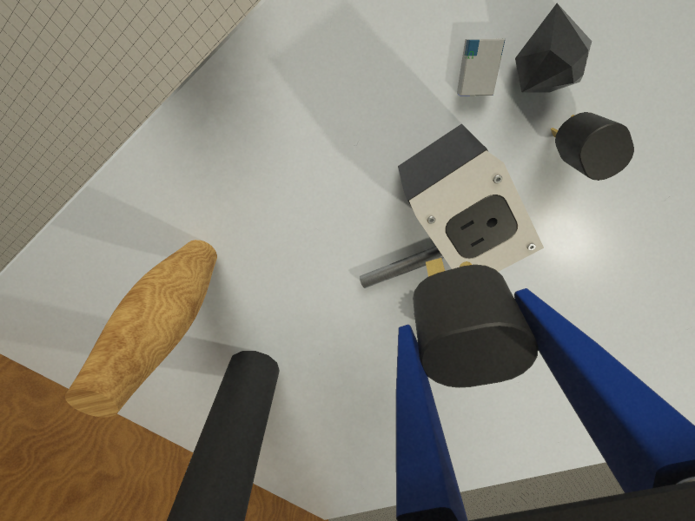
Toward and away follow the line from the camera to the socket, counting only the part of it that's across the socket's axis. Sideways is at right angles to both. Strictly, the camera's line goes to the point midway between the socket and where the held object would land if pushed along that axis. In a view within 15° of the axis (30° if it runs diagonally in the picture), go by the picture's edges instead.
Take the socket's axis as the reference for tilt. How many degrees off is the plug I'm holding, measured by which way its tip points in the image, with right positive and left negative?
5.0°
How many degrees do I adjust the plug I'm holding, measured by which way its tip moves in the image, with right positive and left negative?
-5.0°
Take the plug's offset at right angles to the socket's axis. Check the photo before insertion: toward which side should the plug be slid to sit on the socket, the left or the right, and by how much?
The right, 20.8 mm
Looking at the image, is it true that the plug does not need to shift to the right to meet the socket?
No
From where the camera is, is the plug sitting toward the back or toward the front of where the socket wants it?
front
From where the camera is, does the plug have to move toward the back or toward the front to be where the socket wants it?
back
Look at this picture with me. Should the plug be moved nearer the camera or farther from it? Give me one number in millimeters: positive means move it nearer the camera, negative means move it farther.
-21.9 mm
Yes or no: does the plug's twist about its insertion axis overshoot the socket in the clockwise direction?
Yes
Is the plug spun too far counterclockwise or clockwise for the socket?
Clockwise
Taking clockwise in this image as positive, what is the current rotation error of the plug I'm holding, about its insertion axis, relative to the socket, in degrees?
+13.6°
